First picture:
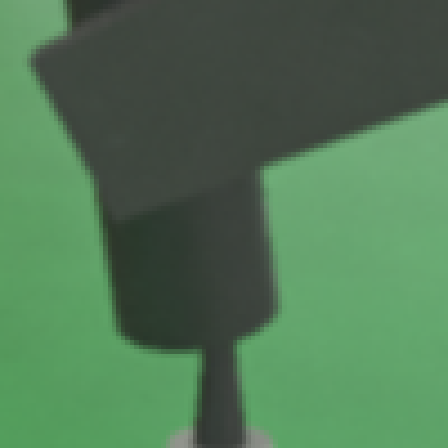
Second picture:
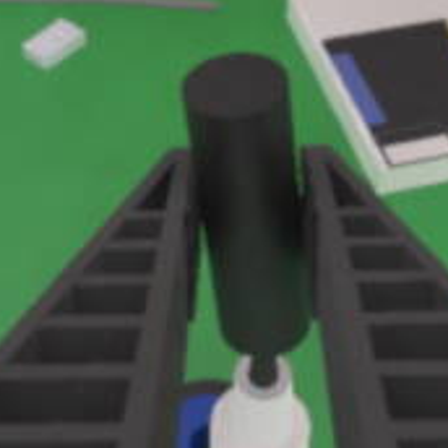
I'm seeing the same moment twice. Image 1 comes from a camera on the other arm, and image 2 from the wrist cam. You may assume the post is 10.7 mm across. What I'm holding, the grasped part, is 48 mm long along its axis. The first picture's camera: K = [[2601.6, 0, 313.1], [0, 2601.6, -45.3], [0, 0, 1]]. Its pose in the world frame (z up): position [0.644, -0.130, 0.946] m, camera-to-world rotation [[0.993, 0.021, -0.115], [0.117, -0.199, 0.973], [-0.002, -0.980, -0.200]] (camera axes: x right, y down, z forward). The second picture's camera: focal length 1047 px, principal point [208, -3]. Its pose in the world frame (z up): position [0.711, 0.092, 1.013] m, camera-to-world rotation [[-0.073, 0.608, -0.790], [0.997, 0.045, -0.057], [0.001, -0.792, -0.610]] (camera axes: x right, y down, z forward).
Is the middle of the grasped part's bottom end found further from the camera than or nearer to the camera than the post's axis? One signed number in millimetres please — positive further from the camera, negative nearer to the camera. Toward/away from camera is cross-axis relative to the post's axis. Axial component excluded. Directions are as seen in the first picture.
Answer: +0.1
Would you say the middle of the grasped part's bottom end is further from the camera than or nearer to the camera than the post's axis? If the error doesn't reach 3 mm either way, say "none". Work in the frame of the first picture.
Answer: none
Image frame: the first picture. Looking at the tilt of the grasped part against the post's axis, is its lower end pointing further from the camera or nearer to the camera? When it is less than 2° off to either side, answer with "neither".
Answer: further
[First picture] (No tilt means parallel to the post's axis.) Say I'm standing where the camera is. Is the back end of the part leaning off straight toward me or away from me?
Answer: Toward
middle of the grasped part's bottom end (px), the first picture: [198, 316]
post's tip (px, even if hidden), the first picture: [219, 339]
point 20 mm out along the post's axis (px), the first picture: [217, 128]
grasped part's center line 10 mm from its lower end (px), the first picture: [183, 216]
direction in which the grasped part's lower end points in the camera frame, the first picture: [0.12, 0.94, 0.31]
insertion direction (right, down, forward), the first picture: [0.00, 0.98, 0.20]
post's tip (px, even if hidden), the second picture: [265, 339]
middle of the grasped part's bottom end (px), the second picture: [265, 321]
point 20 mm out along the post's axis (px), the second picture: [269, 261]
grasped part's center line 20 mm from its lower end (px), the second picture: [253, 232]
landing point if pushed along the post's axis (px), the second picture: [264, 329]
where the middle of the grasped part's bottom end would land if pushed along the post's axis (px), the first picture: [198, 339]
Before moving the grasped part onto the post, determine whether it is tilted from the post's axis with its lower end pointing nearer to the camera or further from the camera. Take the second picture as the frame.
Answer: nearer
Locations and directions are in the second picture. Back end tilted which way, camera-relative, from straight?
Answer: Away from the camera.
